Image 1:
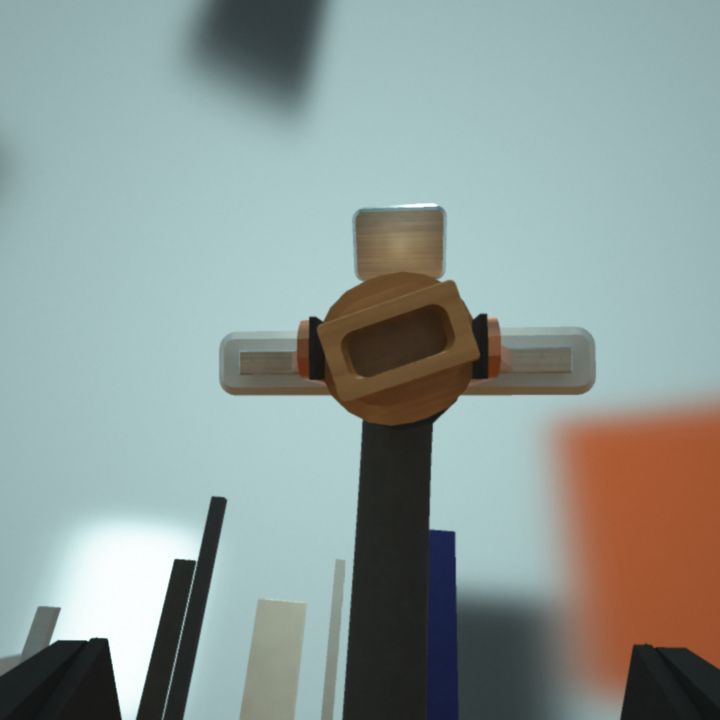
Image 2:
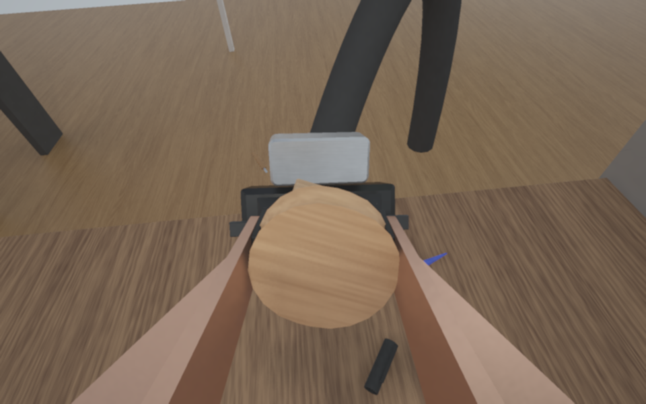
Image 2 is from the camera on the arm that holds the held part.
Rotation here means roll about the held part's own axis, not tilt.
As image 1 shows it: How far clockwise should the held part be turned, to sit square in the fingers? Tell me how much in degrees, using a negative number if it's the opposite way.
+18

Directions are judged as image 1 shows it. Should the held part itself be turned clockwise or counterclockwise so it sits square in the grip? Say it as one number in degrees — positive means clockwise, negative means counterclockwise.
+18

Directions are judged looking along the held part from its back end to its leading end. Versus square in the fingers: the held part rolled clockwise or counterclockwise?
Clockwise

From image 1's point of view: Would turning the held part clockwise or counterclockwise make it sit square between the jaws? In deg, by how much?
Clockwise, 18°
